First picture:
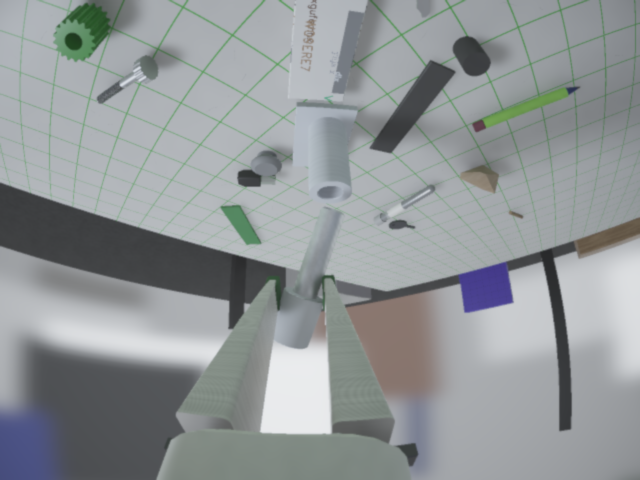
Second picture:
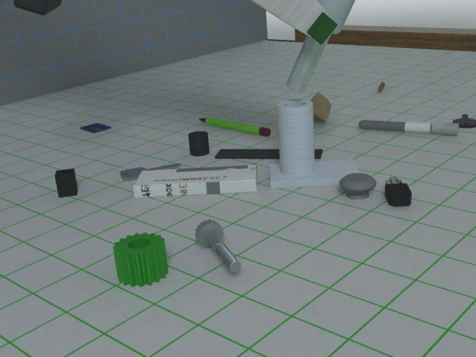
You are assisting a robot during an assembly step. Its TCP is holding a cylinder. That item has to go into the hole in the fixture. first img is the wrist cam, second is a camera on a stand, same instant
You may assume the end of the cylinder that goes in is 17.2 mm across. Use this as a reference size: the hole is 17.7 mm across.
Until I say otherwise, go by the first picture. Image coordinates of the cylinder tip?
[333, 210]

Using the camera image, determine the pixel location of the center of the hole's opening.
[330, 193]

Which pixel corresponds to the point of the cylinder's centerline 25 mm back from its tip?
[321, 244]

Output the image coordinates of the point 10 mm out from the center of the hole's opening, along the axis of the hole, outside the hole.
[331, 205]

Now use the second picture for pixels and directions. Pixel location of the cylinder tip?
[295, 87]

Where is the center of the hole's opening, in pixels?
[294, 103]

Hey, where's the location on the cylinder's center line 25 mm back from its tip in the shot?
[306, 63]

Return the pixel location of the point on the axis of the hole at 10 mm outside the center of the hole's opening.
[294, 91]

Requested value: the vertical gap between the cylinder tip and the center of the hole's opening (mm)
13.0

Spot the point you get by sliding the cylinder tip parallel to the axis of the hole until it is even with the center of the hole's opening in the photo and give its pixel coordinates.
[295, 102]

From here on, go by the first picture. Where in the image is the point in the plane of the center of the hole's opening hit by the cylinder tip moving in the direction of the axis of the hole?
[332, 193]

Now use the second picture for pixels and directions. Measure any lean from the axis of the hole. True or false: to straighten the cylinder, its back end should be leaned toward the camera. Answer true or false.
false

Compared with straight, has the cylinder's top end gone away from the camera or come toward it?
Toward

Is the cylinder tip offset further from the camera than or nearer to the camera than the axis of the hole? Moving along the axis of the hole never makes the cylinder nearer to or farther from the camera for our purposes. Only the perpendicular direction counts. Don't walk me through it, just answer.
Further

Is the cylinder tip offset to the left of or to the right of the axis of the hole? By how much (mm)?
0.8 mm right

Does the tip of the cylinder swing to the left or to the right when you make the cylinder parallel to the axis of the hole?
Right

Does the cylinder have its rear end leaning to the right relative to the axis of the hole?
Yes

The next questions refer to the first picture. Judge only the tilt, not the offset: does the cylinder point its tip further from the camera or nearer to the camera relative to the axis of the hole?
Nearer

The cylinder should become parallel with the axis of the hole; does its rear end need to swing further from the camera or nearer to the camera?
Nearer
